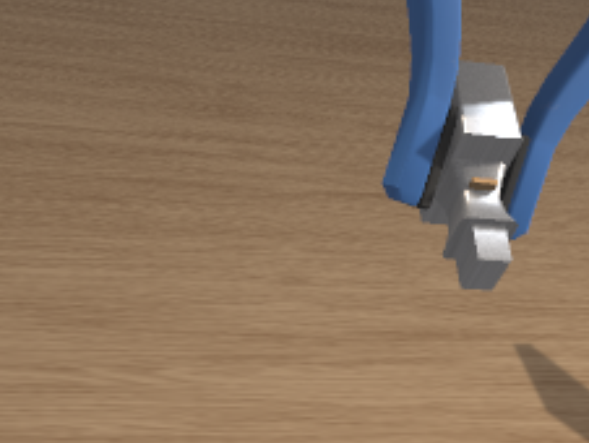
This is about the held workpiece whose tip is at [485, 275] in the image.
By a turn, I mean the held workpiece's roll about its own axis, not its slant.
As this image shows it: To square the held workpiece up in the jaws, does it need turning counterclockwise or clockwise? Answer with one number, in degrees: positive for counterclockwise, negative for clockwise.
-19
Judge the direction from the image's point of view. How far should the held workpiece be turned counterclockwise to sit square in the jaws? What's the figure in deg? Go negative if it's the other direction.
-19
